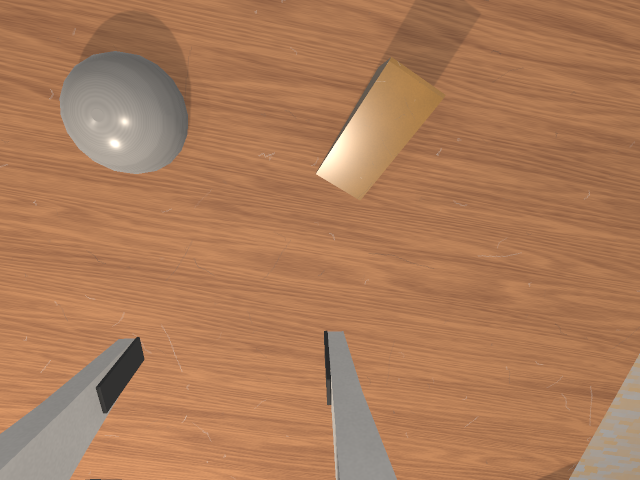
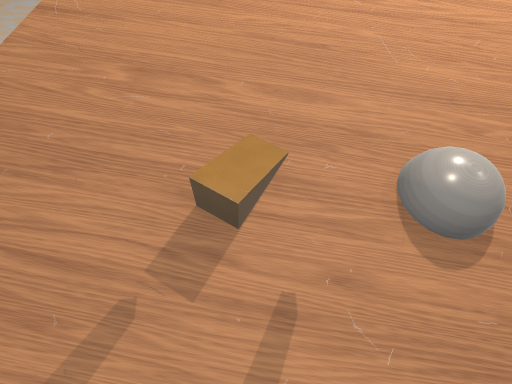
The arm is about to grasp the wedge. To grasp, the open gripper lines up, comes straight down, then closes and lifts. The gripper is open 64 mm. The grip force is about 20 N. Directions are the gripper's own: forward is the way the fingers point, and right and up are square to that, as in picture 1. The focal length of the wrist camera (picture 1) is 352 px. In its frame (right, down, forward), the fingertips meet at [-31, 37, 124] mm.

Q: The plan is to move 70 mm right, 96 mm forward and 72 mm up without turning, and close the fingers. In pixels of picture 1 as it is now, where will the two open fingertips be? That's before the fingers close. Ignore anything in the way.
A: [325, 123] and [442, 120]

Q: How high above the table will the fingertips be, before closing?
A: 20 mm

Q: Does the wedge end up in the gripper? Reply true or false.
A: false

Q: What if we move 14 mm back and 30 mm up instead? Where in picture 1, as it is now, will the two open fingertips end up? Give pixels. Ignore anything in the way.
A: [101, 289] and [323, 282]

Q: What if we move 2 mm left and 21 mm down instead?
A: [146, 395] and [319, 388]
